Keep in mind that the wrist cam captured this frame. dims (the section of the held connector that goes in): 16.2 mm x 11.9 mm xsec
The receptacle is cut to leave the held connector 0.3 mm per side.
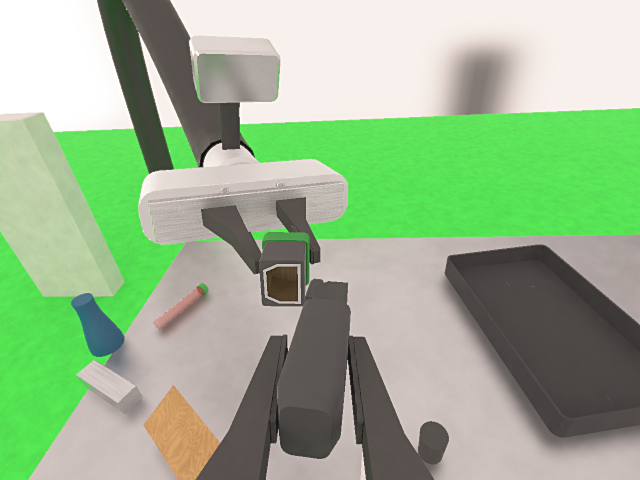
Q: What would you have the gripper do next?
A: Swing the held connector's rear end 8° right and 4° farther from the camera, pivoting on its tip. Shift the held connector 19.4 mm left and 2.5 mm farther from the camera. Then push it straight in.
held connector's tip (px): [331, 300]
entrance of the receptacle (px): [282, 284]
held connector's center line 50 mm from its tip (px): [310, 408]
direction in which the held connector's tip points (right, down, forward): [0.13, -0.37, 0.92]

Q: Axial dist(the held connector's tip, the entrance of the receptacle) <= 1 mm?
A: no
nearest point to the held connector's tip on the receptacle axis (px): [279, 302]
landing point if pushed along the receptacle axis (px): [330, 282]
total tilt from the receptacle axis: 9°
